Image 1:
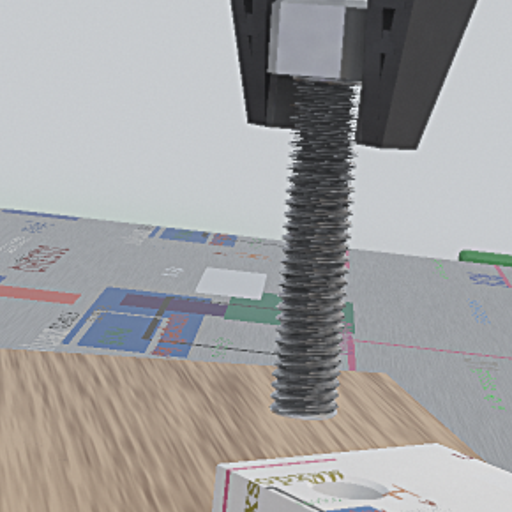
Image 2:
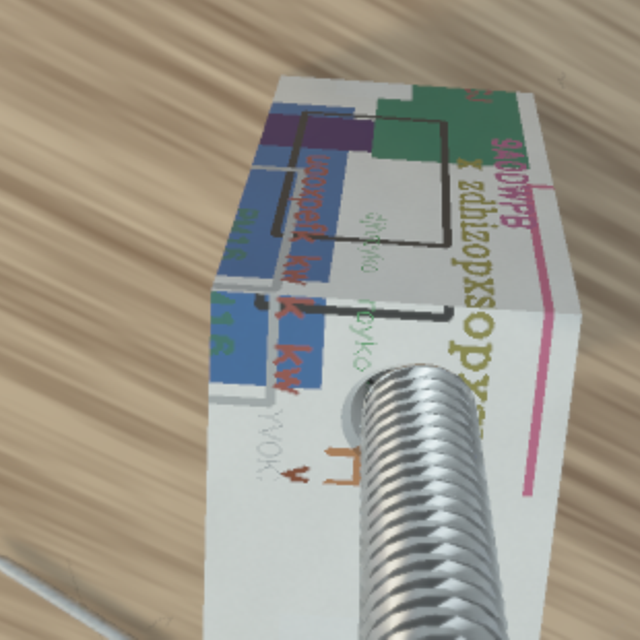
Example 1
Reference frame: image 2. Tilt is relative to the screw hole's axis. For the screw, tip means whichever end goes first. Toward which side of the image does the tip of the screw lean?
Left

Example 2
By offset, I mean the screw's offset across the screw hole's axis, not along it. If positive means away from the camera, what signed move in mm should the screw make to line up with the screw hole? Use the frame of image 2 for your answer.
+11.4 mm

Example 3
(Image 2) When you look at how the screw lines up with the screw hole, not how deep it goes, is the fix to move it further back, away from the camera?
Yes

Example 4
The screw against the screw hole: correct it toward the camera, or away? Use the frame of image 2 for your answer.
away

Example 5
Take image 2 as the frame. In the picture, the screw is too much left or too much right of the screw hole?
Too much right

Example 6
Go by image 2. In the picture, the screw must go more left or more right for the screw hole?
More left
